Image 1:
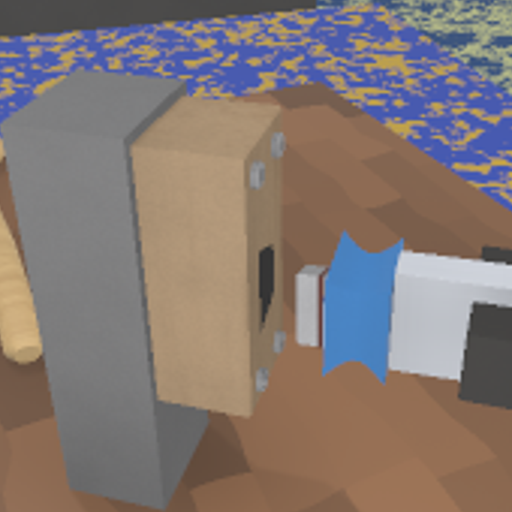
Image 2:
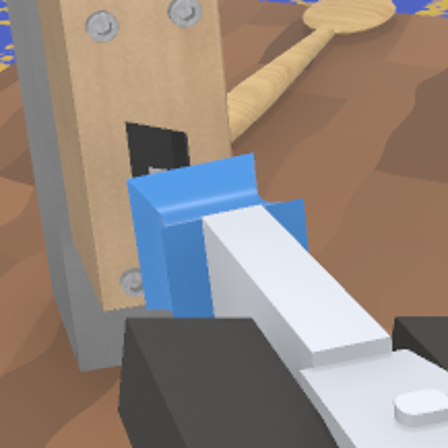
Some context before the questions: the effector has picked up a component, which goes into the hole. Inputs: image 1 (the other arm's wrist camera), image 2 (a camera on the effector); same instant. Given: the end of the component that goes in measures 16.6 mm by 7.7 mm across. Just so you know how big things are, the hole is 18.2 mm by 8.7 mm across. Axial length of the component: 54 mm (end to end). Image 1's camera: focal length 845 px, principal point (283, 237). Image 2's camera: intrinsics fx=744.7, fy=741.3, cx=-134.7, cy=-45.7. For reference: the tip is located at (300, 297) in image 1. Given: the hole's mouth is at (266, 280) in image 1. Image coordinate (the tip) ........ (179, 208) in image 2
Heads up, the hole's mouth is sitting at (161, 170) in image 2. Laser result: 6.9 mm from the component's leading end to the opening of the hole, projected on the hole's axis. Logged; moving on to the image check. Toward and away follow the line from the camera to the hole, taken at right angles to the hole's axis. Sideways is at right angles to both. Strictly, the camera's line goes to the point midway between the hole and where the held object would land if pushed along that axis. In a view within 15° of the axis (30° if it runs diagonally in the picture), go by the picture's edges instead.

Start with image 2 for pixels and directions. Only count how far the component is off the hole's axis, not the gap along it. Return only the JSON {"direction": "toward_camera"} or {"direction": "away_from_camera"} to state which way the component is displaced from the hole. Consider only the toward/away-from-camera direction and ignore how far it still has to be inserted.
{"direction": "away_from_camera"}
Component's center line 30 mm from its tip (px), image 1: (458, 320)
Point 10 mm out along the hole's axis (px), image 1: (317, 288)
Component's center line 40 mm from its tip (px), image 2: (354, 433)
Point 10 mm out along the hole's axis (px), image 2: (187, 205)
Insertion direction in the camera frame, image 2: [0.00, -0.23, 0.97]
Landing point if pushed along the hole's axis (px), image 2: (161, 184)
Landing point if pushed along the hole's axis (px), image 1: (266, 292)

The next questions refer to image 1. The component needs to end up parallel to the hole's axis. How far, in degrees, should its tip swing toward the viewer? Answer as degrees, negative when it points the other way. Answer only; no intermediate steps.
-1
